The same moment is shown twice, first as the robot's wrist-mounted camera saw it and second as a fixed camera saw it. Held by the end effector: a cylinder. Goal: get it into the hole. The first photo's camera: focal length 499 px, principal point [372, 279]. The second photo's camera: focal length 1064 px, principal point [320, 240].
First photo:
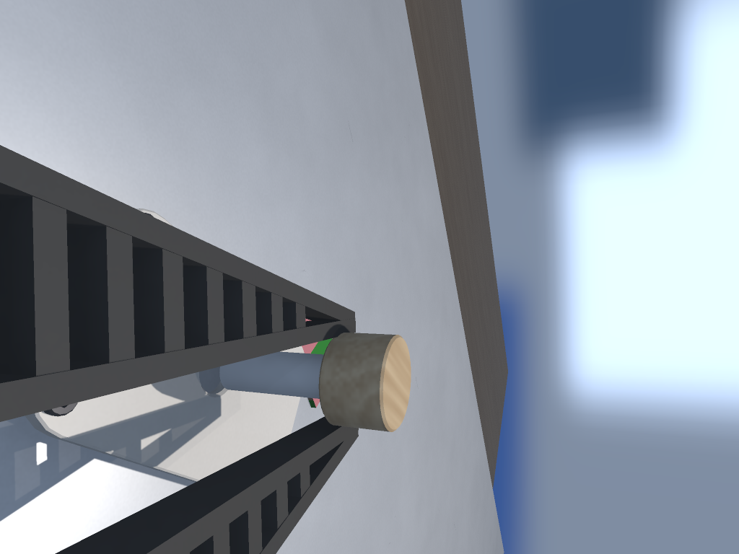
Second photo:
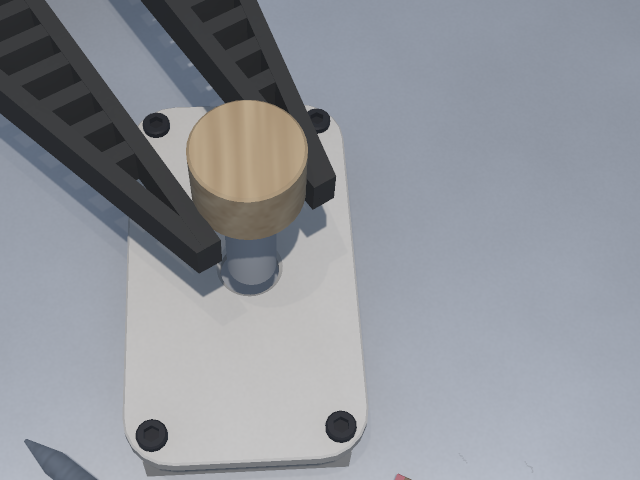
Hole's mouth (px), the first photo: [218, 368]
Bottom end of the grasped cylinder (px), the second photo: [251, 262]
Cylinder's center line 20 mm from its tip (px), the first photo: [308, 375]
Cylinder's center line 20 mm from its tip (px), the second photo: [249, 212]

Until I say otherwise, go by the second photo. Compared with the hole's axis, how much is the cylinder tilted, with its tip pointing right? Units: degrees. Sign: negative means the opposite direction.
+0.5

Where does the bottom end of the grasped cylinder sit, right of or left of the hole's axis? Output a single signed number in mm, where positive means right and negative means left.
+0.5
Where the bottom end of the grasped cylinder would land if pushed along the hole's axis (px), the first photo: [221, 368]

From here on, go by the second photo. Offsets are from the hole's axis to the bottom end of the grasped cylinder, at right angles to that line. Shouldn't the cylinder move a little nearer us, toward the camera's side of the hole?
No

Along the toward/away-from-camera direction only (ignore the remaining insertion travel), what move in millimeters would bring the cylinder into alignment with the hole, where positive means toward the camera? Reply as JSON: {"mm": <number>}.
{"mm": -0.9}
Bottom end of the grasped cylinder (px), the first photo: [232, 369]
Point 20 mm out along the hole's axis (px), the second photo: [248, 214]

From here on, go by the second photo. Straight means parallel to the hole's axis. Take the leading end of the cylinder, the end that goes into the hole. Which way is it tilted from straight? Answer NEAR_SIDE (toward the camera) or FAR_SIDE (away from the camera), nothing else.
FAR_SIDE

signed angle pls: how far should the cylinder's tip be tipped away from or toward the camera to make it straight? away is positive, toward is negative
-2.1°
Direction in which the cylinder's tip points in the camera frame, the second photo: [-0.04, 0.47, 0.88]
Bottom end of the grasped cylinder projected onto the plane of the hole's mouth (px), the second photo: [252, 270]
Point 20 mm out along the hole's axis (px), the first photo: [291, 373]
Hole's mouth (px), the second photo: [249, 266]
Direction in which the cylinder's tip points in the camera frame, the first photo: [-0.93, 0.00, 0.36]
